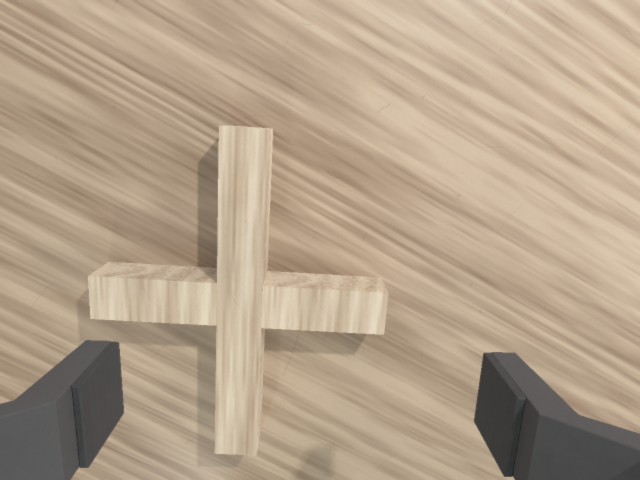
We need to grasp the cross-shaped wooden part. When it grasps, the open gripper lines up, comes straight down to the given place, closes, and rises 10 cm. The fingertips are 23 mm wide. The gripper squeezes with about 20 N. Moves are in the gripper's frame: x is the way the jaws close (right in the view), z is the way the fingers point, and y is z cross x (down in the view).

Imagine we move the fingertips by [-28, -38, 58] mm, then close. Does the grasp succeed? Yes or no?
No
